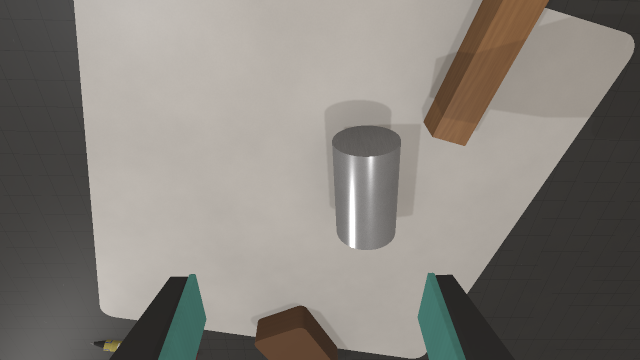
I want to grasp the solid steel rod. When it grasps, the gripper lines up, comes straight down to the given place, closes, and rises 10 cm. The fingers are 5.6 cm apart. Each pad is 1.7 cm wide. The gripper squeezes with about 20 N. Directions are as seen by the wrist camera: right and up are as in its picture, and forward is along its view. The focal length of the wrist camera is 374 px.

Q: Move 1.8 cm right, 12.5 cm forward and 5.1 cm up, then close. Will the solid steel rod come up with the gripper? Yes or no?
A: No

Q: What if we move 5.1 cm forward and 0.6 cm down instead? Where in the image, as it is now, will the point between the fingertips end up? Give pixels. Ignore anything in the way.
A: [315, 269]

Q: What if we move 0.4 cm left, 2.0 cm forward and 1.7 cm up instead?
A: [299, 221]
